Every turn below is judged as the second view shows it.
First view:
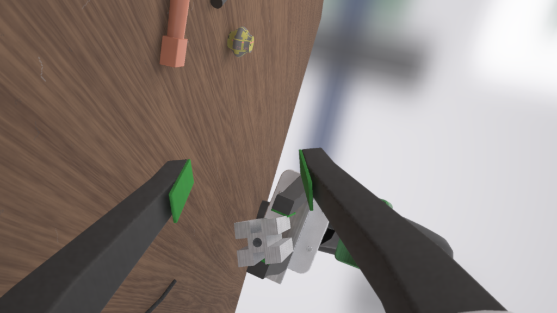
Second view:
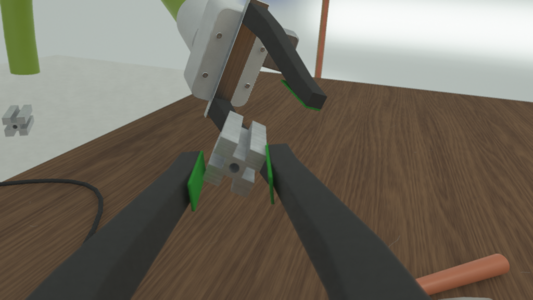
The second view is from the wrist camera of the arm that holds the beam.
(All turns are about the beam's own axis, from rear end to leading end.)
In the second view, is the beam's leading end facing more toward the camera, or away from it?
away
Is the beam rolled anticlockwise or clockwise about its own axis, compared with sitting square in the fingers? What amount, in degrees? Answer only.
clockwise, 29°
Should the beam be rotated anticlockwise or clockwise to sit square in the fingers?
anticlockwise
